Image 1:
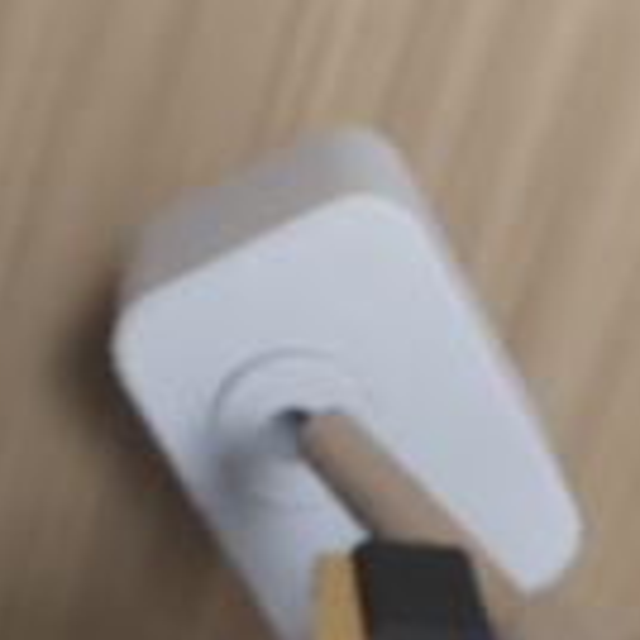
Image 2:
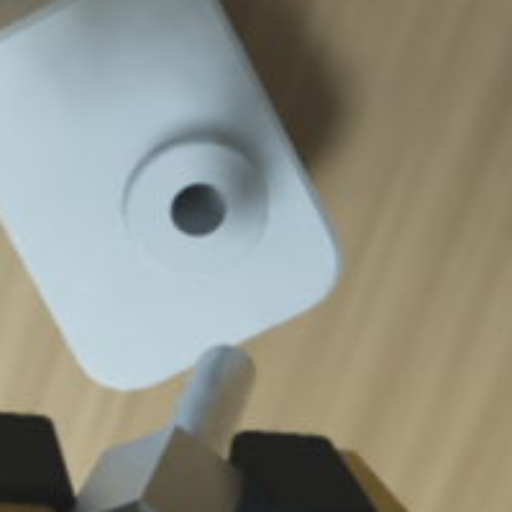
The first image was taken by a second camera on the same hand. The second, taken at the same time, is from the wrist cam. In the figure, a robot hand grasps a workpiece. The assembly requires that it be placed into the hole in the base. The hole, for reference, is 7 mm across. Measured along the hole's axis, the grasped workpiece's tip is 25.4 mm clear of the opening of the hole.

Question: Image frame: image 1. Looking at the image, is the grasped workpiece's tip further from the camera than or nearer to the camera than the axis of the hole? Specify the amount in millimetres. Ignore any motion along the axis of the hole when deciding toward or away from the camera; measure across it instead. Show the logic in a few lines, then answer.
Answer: Image 1: tip at (329, 438), hole at (293, 436)
Image 2: tip at (225, 373), hole at (198, 209)
Let g be the gap along the axis, d the offset away from image 1's camera, and s the offset to the right in image 1
s ≈ 3.5 mm
In image 1 it looks 0.4 mm out along the axis: 0.43 g + 0.91 d - 0.02 s = 0.4
In image 2 it looks 15.9 mm out along the axis: 0.34 g - 0.79 d - 0.51 s = 15.9
Solving: g = 25.4 mm, d = -11.5 mm
Answer: 11.5 mm nearer
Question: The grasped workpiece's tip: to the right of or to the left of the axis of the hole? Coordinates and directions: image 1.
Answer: Right
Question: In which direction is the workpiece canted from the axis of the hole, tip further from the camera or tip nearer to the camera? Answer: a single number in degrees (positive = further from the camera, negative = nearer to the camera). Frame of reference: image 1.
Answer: -6
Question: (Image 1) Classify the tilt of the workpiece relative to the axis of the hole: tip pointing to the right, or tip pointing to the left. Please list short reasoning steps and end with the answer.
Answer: Tip at (329, 438)
30 mm back along its center line: (484, 609)
If it were straight, that would be at (351, 602)
The difference has a component of 132.3 px to the right
At about 12.86 px/mm, that's 132.3 / 12.86 = 10.3 mm
Its rear end leans asin(10.3 / 30) = 20° that way, so its tip points to the left
Answer: Left
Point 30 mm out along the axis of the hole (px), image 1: (307, 575)
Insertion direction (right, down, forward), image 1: [0.05, -0.31, 0.95]
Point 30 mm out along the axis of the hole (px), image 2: (261, 285)
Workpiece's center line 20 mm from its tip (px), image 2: (200, 432)
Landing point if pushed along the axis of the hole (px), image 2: (177, 299)
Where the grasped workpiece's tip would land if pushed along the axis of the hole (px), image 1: (314, 334)
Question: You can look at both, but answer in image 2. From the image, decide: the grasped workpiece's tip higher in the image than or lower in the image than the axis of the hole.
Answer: Lower
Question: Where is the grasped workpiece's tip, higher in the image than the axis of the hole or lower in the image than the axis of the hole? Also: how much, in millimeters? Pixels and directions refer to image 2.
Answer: 11.7 mm lower
